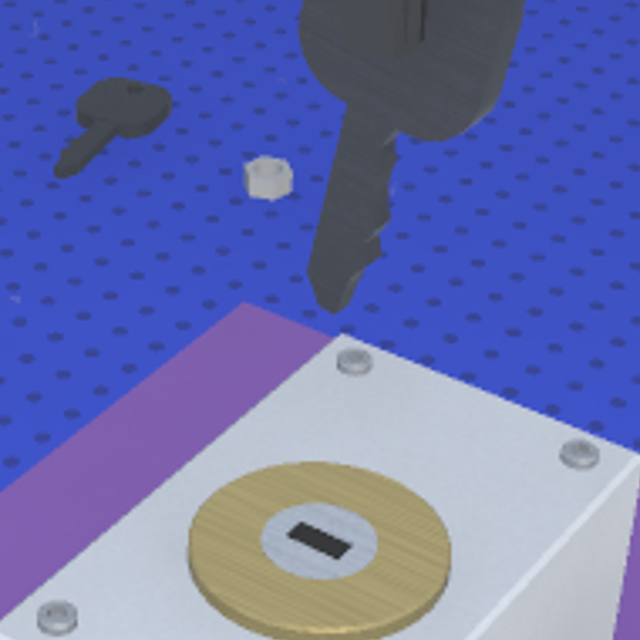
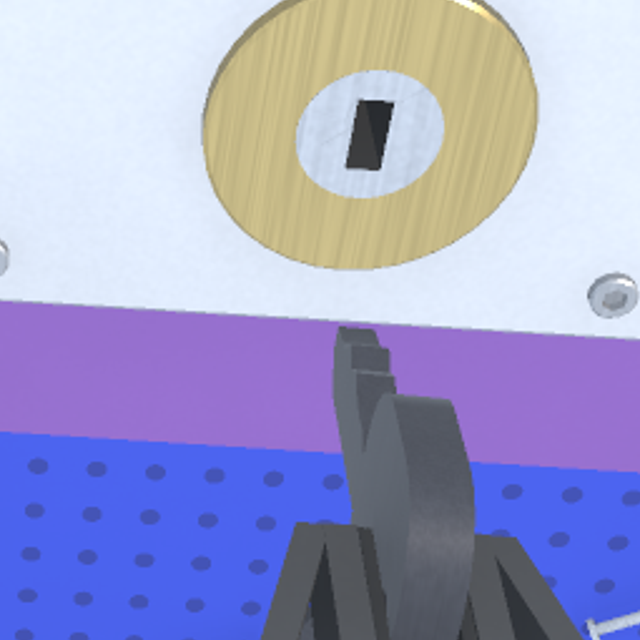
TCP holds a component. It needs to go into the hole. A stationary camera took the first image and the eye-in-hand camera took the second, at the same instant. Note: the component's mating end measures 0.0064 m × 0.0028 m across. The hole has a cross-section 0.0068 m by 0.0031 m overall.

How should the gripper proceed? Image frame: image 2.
Swing the component's tail end 9 deg to the far side, pivoting on its tip. Move the component 4.2 mm right and 0.9 mm to the near side. Then push it straight in.

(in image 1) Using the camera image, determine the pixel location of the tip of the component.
(334, 305)

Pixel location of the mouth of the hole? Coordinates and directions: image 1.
(319, 540)

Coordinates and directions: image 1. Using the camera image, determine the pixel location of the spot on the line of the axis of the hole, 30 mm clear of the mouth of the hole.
(333, 307)

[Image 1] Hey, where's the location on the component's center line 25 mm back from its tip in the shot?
(388, 93)

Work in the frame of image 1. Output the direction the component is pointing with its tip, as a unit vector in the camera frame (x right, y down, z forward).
[-0.14, 0.75, 0.65]

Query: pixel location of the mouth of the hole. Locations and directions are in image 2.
(369, 135)

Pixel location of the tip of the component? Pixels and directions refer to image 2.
(354, 339)

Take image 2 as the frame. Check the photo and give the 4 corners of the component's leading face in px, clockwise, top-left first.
(338, 326), (374, 329), (370, 352), (334, 348)

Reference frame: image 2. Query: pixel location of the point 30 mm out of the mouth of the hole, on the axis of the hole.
(413, 338)

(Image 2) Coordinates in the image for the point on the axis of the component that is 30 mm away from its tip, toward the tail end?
(395, 546)

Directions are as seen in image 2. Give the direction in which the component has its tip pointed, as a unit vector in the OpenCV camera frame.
[0.11, -0.52, 0.85]

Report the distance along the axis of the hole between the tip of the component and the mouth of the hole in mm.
27.4 mm

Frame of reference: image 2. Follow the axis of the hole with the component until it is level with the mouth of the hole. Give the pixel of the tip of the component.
(321, 155)

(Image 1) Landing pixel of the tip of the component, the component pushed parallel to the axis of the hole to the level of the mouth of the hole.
(321, 515)

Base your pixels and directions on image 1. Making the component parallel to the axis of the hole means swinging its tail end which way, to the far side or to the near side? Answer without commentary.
Far side
